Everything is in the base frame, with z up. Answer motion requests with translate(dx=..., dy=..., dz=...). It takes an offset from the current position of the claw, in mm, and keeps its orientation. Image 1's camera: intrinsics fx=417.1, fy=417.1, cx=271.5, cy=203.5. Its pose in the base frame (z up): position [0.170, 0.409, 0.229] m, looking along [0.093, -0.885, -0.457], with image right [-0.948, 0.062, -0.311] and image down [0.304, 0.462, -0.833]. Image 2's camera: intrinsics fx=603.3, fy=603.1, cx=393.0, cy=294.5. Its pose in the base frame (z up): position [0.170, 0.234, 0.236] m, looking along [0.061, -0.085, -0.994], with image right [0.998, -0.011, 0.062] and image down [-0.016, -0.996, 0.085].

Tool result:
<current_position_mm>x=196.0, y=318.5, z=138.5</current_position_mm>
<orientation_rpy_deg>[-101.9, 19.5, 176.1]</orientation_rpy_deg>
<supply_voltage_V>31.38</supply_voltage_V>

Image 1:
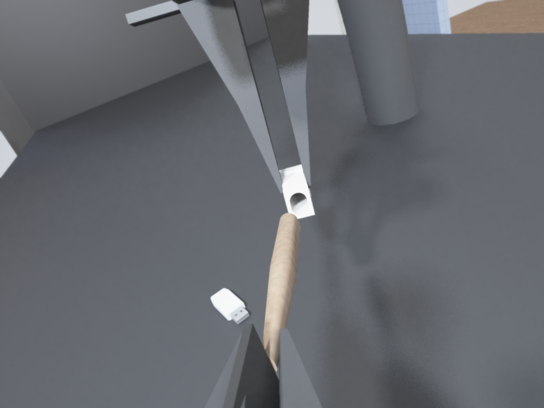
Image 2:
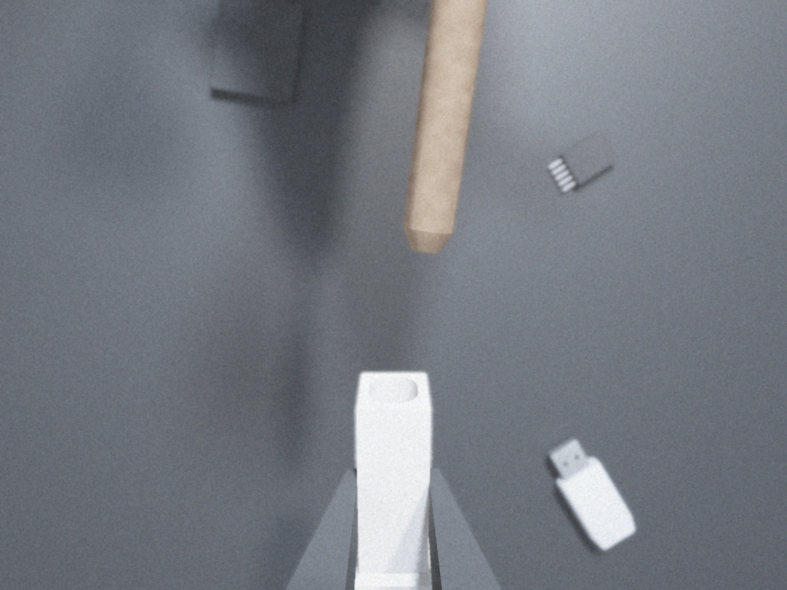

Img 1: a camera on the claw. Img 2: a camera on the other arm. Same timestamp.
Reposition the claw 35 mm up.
translate(dx=0.0, dy=0.0, dz=35.0)

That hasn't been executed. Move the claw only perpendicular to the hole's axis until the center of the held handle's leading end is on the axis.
translate(dx=-5.6, dy=0.4, dz=-2.5)
